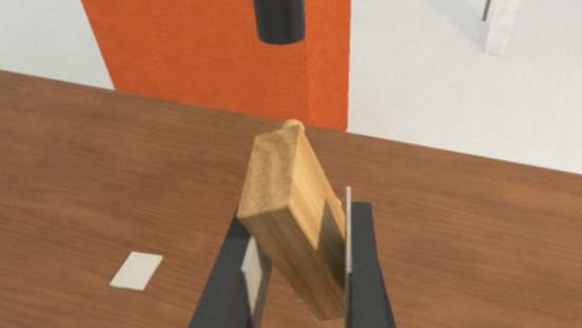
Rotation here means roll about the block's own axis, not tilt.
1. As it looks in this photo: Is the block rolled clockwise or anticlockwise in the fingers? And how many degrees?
20° anticlockwise
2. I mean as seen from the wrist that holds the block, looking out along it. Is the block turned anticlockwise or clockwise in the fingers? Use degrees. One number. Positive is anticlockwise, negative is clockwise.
20
